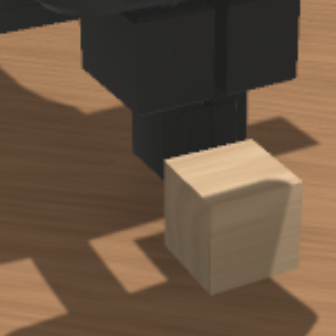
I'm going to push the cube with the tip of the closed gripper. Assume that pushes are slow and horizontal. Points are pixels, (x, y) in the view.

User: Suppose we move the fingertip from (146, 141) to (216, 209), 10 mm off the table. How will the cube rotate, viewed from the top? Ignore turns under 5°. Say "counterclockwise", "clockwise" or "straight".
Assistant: straight
